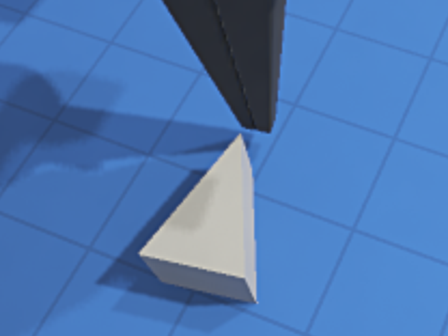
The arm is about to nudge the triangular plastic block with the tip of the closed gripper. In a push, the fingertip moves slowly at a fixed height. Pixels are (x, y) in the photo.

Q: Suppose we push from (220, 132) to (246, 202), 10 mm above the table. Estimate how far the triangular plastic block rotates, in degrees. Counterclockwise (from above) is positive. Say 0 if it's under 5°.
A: -37
